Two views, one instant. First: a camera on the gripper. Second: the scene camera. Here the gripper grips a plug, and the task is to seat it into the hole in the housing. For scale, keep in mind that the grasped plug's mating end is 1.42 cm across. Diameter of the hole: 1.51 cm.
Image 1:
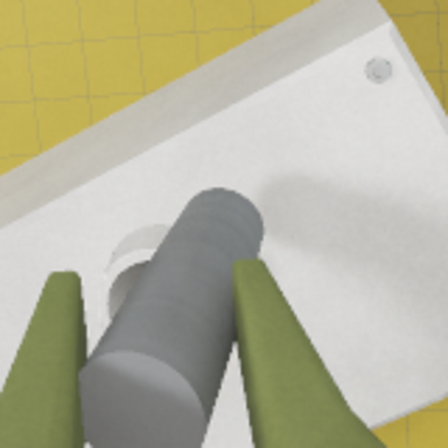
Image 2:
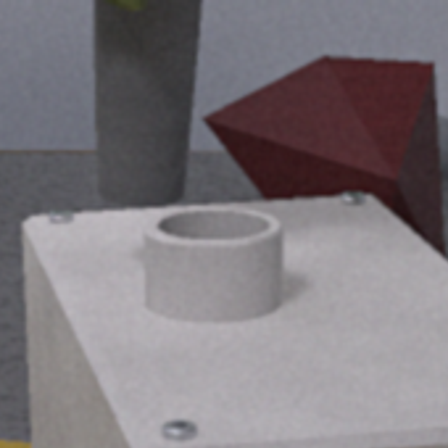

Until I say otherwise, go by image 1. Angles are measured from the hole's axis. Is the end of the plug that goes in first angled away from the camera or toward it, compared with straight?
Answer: toward
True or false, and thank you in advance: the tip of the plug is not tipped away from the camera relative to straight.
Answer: True
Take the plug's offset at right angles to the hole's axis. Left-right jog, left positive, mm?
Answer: 7.2 mm
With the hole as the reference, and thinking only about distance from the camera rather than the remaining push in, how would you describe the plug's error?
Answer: Closer to the camera than the target
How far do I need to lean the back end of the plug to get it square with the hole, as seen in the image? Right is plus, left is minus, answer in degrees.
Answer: 7°
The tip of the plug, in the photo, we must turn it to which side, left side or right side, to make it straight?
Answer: left
